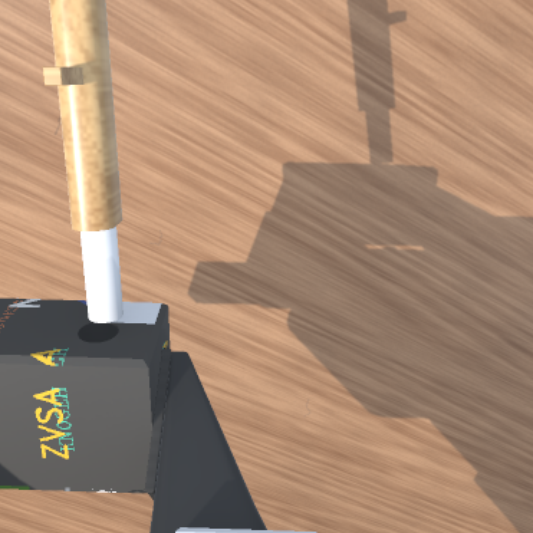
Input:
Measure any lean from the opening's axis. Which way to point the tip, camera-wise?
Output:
Away from the camera.

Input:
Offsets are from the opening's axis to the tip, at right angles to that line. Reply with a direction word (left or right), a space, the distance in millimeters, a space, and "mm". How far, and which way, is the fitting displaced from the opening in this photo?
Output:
right 1.3 mm

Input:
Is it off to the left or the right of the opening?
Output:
right

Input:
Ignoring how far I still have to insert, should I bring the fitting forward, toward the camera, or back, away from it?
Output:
I should bring it forward.

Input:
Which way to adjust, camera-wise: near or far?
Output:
Near.
